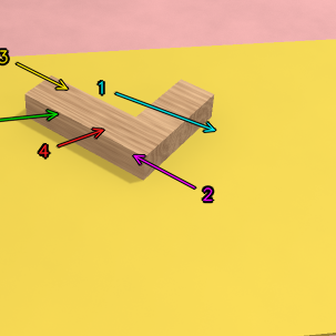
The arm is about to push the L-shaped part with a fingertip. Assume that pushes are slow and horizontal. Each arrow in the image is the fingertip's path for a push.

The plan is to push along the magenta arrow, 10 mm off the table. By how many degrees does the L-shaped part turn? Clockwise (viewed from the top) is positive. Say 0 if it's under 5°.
17
